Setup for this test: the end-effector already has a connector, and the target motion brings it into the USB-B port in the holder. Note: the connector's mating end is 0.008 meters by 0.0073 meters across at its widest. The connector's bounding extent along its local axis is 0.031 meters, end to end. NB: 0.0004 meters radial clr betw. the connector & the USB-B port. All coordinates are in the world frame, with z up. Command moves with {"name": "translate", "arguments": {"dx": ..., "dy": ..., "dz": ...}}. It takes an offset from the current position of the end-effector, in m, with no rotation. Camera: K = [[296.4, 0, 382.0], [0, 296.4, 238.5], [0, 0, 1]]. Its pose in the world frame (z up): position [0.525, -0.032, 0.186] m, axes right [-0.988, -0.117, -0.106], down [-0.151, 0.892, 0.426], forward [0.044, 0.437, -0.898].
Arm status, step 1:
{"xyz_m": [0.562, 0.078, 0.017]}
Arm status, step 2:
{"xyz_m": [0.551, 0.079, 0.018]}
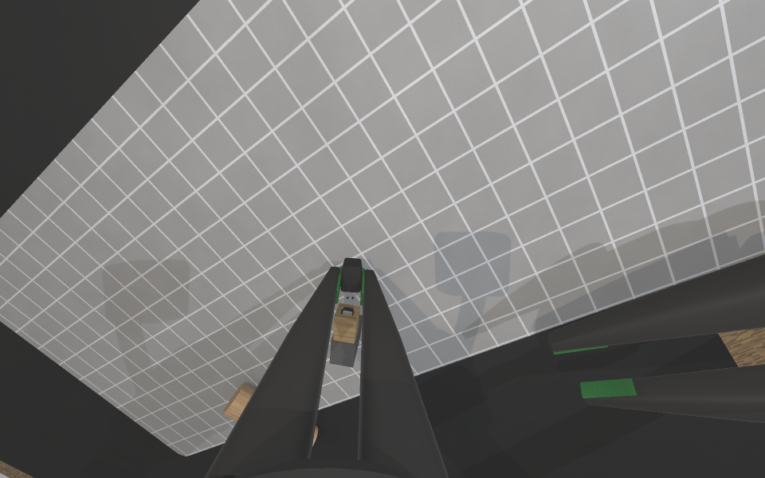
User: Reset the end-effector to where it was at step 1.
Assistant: {"name": "translate", "arguments": {"dx": 0.011, "dy": -0.001, "dz": -0.001}}
